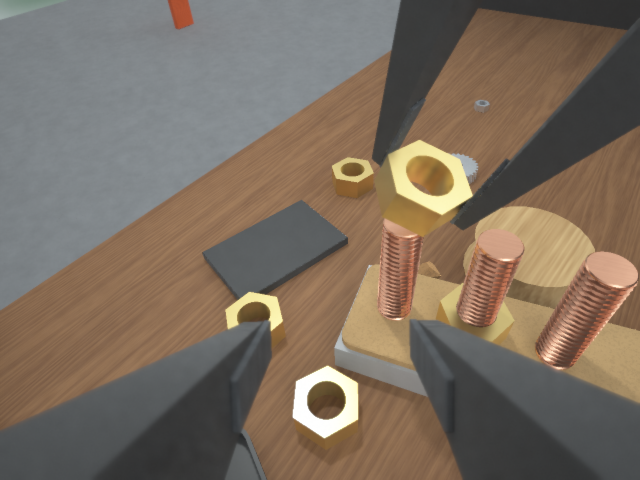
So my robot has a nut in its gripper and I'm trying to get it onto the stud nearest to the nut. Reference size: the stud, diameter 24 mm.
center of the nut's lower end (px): (412, 199)
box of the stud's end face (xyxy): [384, 209, 424, 235]
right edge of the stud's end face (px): (424, 224)
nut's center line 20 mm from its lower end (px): (429, 175)
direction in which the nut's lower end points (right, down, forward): [-0.22, 0.50, 0.84]
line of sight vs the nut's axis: 43 degrees
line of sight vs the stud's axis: 48 degrees
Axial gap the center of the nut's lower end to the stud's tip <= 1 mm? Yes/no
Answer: no
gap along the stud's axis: 19.3 mm
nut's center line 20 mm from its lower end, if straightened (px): (417, 167)
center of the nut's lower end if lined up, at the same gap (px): (407, 194)
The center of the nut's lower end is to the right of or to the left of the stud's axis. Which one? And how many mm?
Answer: right, 2.8 mm
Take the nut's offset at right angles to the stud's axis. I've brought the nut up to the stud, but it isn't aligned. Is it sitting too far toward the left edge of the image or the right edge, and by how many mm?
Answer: The right edge, 2.8 mm
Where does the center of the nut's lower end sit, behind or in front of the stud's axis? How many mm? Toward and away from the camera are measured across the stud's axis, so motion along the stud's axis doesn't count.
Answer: in front, 3.6 mm
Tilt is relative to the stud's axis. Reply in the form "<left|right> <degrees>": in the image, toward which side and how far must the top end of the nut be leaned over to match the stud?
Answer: left 18
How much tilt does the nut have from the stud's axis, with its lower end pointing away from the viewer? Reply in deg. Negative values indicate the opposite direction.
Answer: 11
